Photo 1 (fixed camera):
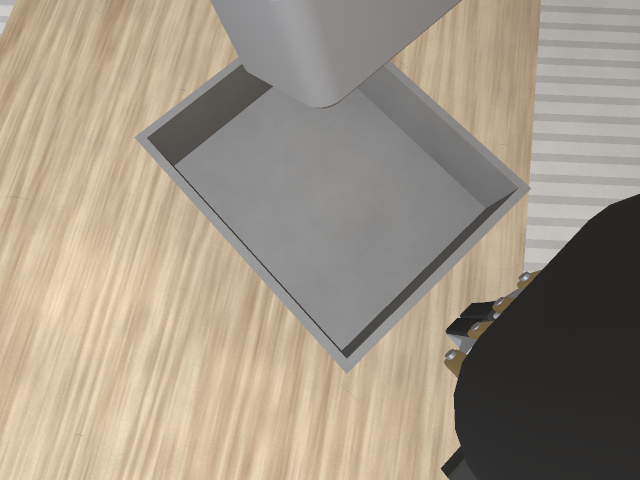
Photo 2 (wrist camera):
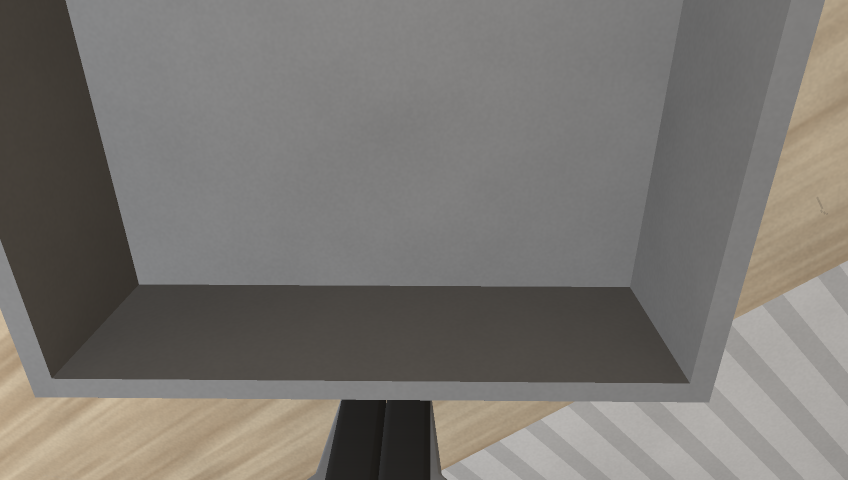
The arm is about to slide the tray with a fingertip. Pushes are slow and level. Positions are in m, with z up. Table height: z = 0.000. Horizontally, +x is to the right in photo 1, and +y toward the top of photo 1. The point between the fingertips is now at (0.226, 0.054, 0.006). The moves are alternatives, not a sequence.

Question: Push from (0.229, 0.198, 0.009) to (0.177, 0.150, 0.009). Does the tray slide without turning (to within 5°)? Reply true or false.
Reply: true

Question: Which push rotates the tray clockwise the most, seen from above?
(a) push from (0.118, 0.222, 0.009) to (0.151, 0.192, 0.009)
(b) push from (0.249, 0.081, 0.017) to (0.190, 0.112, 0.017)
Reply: (a)

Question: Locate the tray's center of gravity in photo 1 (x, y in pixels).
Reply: (328, 181)

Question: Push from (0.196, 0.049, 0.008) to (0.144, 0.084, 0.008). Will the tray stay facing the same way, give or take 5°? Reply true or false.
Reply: false

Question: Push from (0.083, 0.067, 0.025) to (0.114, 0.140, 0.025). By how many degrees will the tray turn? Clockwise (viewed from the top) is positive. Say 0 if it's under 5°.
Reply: 22

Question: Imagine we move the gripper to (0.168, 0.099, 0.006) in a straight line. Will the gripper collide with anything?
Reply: Yes.

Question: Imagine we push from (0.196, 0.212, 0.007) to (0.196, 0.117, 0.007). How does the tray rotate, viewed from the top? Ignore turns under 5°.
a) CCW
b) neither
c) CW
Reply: c

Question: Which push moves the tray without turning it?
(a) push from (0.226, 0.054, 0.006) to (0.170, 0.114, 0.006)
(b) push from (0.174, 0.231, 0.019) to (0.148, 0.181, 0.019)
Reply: (a)
